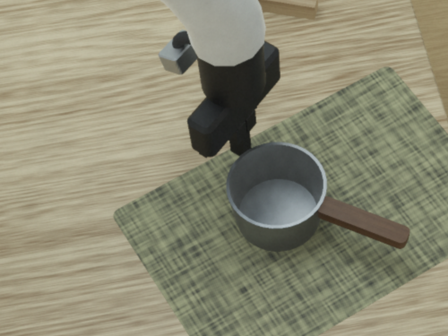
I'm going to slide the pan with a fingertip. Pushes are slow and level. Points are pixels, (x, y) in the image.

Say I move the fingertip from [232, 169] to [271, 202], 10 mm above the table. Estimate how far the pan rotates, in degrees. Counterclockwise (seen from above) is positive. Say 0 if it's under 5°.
0
